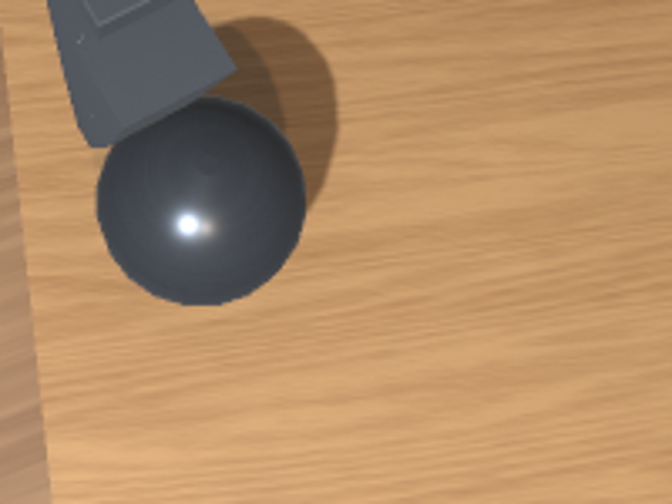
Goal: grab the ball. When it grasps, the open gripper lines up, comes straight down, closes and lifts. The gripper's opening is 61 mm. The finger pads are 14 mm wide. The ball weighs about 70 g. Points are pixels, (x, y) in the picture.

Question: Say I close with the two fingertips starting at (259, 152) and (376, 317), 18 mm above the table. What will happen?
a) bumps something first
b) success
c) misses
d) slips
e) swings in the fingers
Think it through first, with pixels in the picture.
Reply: Way in: a finger hits the ball at (252, 120).
Answer: a
